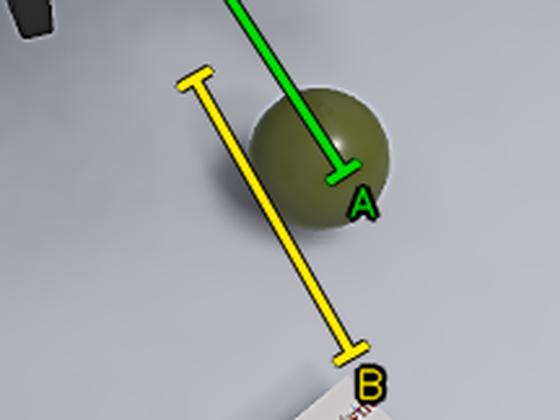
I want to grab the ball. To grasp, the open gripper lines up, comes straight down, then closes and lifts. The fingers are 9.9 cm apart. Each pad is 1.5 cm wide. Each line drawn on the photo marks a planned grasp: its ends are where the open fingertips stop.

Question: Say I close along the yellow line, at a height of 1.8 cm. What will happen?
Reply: A finger catches its edge, and pushes it aside.
